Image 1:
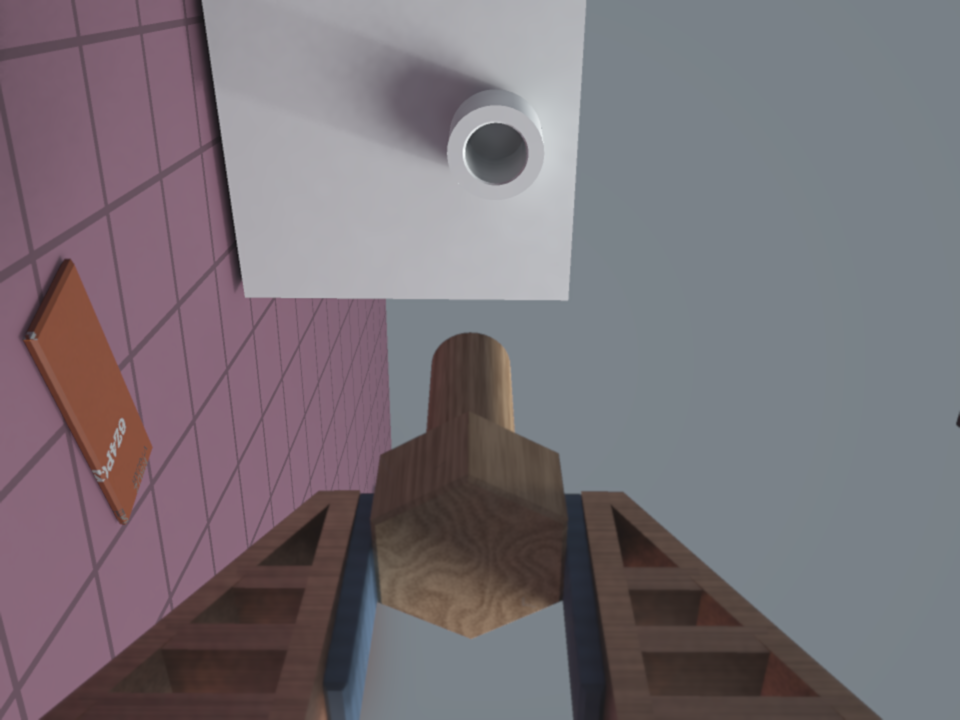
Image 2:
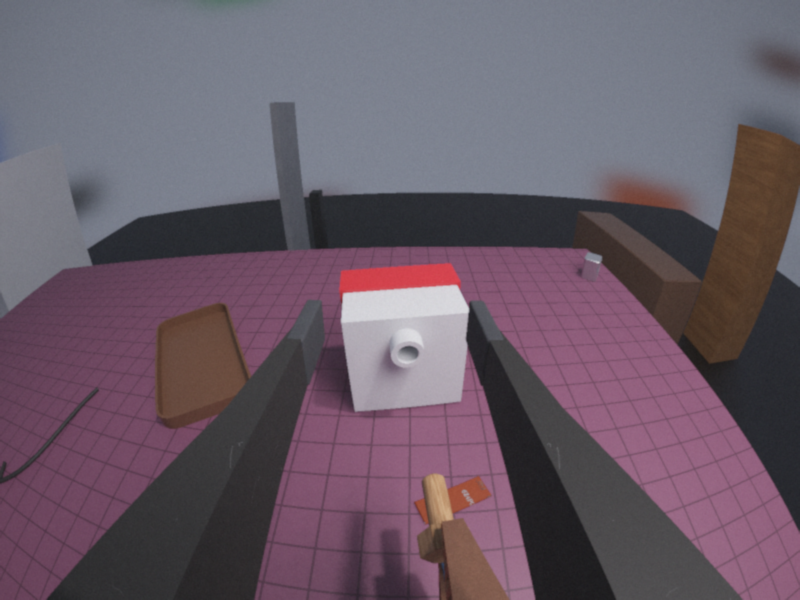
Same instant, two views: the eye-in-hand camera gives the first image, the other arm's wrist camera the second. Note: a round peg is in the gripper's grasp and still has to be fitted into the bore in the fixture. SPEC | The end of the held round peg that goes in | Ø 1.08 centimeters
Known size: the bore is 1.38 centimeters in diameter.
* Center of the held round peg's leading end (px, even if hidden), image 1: [470, 360]
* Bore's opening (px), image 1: [495, 154]
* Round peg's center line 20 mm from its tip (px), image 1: [470, 447]
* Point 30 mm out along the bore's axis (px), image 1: [496, 203]
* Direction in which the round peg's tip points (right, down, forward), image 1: [-0.01, -0.51, 0.86]
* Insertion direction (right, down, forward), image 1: [0.01, -0.51, 0.86]
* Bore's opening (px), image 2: [408, 354]
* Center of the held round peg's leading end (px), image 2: [432, 477]
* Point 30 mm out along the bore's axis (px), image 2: [414, 387]
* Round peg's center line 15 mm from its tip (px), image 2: [437, 505]
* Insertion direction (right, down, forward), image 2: [-0.10, -0.51, 0.86]
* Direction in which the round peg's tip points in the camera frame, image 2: [-0.10, -0.49, 0.87]
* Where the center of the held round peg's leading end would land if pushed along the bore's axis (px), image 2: [409, 358]
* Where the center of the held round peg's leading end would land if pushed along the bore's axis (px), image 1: [479, 157]
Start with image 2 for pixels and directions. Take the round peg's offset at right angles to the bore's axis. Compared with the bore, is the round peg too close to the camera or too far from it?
Too far
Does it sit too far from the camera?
Yes.
